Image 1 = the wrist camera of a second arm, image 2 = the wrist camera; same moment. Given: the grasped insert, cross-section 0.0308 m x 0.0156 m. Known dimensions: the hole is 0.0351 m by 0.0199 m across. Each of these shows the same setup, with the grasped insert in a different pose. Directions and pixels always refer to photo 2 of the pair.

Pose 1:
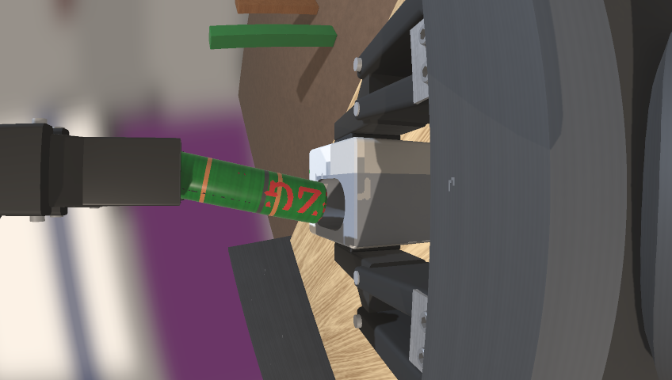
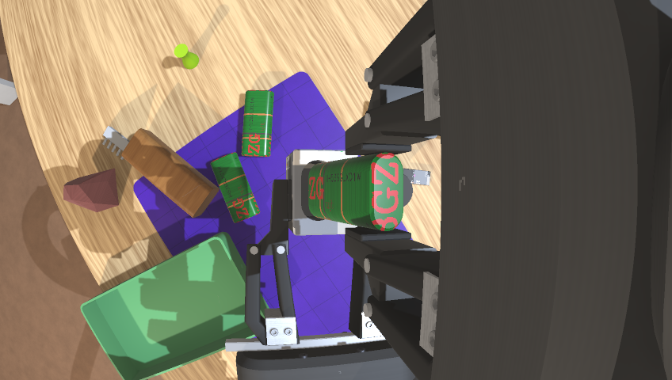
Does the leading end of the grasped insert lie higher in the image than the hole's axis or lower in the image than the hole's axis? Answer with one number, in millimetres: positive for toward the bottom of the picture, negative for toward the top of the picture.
0
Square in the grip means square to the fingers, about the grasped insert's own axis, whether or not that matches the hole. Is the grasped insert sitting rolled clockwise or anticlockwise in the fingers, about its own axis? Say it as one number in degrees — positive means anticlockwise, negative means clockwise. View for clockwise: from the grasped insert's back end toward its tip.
0.0
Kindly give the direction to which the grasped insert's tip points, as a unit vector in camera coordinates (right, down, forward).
[-0.42, 0.00, 0.91]
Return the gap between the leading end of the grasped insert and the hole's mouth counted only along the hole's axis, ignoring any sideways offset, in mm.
6

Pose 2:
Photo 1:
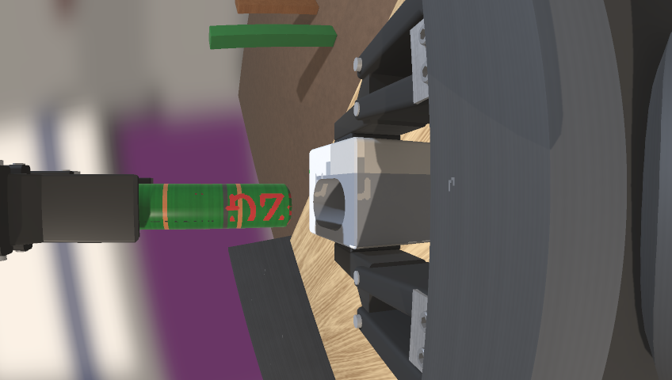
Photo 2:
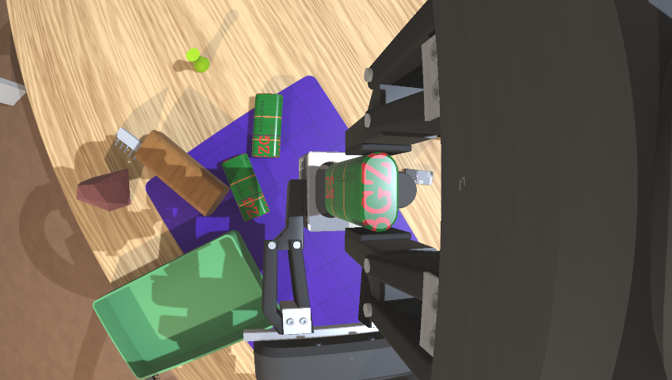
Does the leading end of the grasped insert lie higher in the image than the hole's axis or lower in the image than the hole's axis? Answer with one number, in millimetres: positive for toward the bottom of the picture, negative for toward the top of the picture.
0
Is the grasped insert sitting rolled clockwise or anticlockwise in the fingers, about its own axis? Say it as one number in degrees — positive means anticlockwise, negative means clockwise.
0.0
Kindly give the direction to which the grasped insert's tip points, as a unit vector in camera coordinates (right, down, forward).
[-0.23, 0.00, 0.97]
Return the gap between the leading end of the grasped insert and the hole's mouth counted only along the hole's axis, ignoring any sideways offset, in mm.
19

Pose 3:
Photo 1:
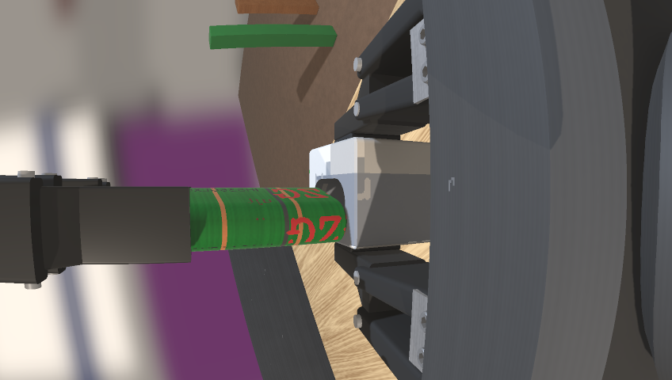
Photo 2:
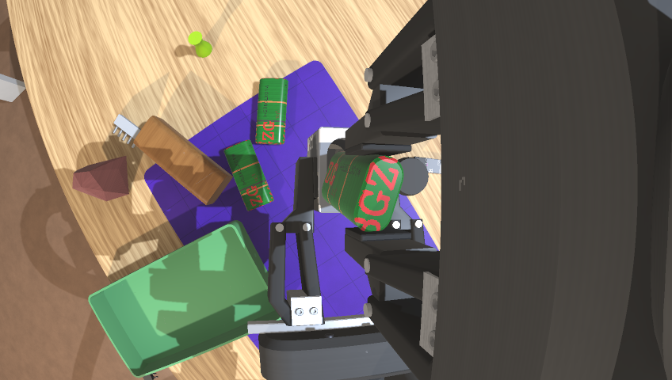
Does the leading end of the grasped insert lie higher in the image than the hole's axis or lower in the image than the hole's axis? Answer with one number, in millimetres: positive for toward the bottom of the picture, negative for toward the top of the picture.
6
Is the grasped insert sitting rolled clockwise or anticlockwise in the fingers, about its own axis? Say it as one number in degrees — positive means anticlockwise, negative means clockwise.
-15.9
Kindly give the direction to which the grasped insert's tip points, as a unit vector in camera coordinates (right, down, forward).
[-0.23, -0.12, 0.97]
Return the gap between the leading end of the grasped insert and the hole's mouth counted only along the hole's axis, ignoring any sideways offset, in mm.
2

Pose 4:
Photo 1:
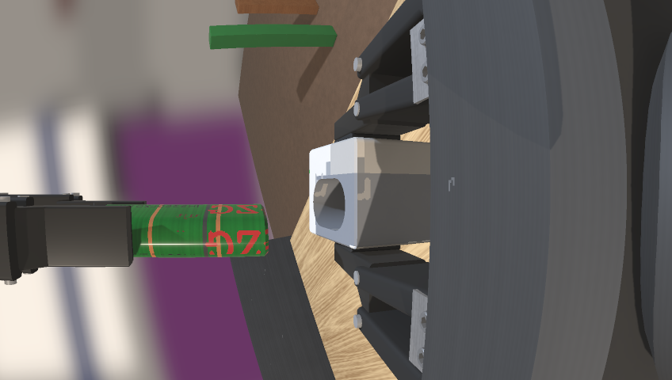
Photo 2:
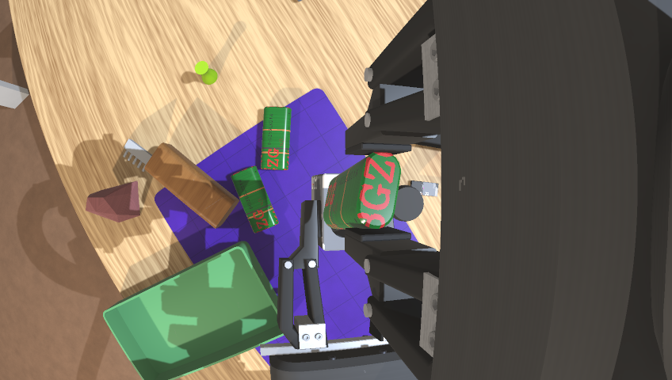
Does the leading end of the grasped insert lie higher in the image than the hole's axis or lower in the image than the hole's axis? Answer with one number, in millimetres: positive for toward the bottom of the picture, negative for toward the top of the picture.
-6
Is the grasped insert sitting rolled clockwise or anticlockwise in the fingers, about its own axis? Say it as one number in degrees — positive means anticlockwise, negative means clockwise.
-12.6
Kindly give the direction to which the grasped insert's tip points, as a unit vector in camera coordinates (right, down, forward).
[-0.23, 0.12, 0.97]
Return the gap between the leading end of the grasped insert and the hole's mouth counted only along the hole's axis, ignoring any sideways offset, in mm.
24

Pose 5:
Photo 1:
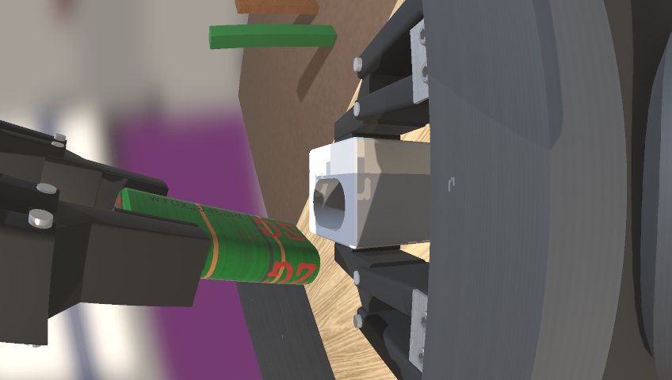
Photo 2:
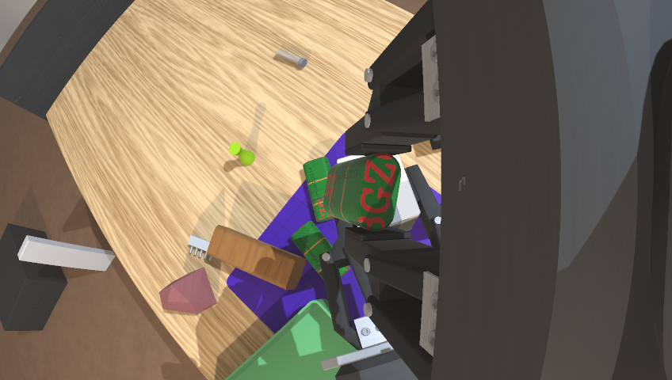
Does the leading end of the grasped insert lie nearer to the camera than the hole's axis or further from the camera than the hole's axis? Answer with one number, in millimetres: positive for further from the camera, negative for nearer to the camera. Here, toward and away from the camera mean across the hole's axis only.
-4
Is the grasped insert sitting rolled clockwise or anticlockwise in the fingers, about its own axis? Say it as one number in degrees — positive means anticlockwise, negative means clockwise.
-9.9
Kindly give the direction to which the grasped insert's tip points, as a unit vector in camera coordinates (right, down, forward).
[-0.23, 0.00, 0.97]
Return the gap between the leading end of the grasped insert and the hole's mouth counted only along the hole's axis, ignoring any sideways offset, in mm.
12

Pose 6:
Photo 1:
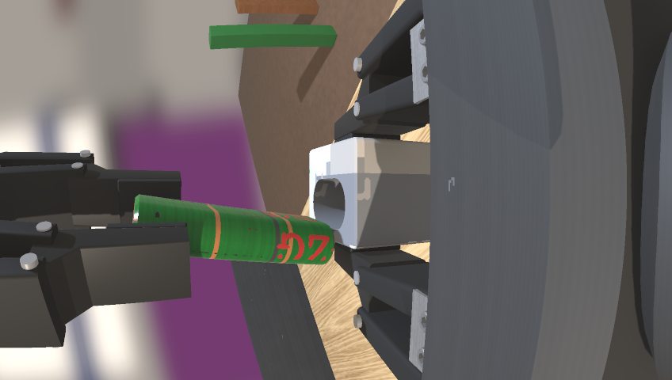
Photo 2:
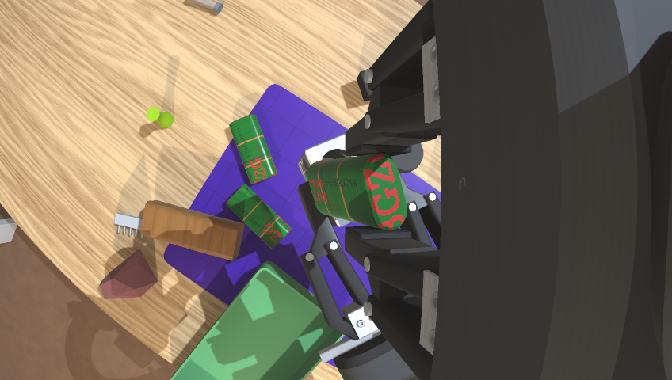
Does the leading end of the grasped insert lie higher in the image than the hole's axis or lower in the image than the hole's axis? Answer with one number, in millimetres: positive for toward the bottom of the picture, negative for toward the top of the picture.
7
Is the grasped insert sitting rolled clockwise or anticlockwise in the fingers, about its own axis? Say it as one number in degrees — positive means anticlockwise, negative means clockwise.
17.7
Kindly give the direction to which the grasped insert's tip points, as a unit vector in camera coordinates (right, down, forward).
[-0.39, -0.02, 0.92]
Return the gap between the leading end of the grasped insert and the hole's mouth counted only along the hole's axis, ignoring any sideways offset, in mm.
5
